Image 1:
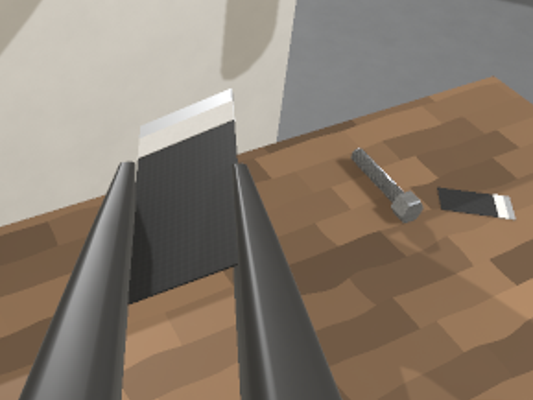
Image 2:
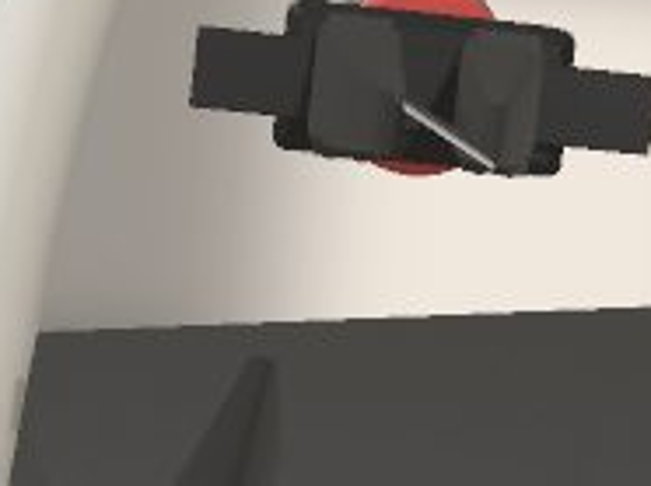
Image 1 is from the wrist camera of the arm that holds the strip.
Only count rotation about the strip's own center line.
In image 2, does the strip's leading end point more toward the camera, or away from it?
toward
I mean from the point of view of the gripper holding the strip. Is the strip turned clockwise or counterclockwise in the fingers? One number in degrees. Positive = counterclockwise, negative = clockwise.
28
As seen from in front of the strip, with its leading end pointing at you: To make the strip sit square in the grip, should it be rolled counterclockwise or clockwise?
counterclockwise
